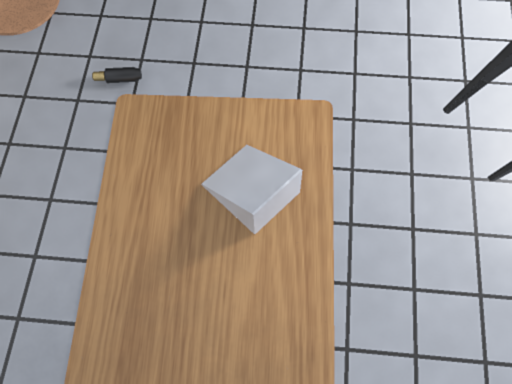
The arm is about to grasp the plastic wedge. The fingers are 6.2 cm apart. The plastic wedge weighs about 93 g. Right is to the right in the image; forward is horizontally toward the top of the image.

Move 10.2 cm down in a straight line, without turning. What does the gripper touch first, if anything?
The table
